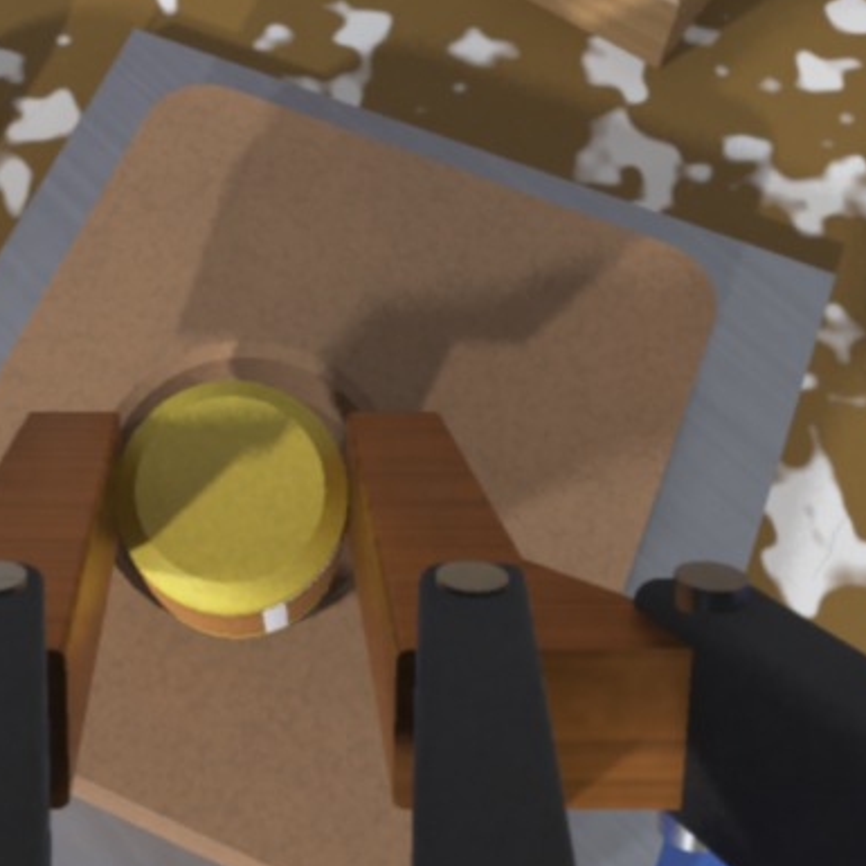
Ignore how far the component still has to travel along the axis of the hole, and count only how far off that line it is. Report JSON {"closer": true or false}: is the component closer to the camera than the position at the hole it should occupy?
{"closer": true}

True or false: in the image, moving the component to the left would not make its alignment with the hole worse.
False

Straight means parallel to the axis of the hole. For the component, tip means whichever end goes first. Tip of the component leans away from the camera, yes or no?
Yes

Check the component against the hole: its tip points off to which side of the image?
Right

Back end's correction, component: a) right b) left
a

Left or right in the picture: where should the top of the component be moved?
Right
